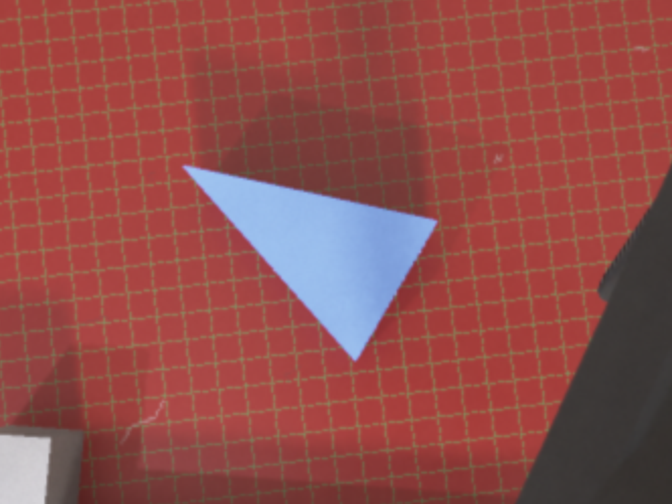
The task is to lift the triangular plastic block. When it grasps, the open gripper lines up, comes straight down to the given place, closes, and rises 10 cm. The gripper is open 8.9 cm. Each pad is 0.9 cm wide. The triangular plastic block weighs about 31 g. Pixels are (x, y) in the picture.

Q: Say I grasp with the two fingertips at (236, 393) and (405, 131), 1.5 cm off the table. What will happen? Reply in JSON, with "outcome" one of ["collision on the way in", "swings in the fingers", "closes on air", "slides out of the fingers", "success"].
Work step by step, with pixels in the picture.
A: Way in: clear.
The fingers overlap it by 0.8 cm from their tips.
Width at the pads: 3.1 cm
Once gripped, the pads press on it about 20° from head-on.
Weight: about 31 g
Center of mass: (326, 255), 0.0 cm horizontally from the middle of where it's gripped
The pads can hold that.
Answer: {"outcome": "success"}
